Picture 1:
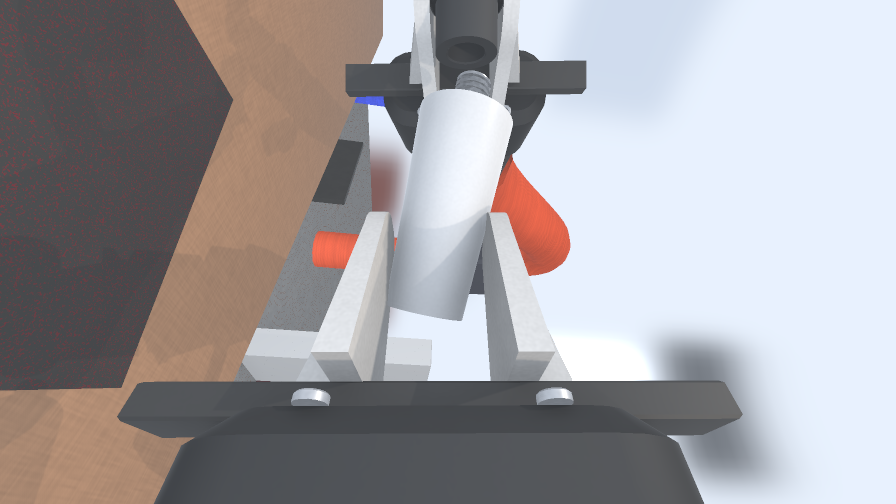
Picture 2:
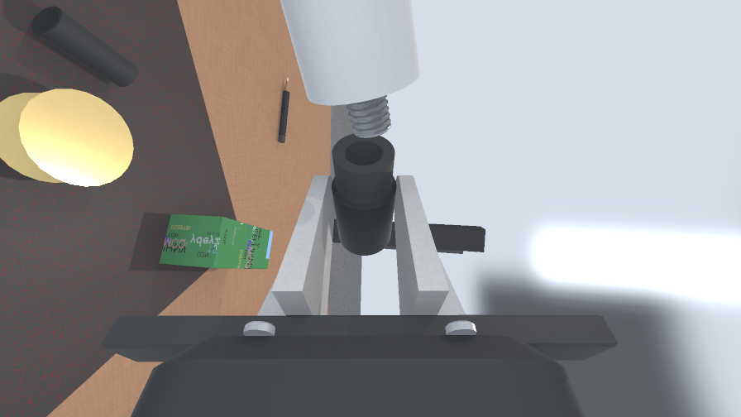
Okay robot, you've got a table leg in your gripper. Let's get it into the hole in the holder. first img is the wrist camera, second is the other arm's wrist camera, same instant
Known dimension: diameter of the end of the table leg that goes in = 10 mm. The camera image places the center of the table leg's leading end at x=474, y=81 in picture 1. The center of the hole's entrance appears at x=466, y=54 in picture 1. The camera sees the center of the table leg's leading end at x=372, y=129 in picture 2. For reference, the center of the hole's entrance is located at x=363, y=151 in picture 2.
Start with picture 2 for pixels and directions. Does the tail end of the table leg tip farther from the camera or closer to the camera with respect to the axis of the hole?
farther
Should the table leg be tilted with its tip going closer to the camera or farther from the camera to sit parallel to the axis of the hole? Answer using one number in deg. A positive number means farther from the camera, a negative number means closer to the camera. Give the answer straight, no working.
11
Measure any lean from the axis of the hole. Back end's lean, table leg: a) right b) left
b
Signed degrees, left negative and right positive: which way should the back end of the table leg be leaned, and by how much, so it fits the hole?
+11°
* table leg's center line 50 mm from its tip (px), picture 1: x=436, y=255
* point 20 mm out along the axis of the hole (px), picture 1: x=465, y=127
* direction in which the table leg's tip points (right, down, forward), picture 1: [0.21, -0.97, 0.12]
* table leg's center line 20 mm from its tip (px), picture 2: x=354, y=38
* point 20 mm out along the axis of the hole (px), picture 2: x=362, y=78
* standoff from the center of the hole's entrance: 7 mm
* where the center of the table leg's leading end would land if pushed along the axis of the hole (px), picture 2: x=372, y=152
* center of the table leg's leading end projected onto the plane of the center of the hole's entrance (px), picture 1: x=474, y=54
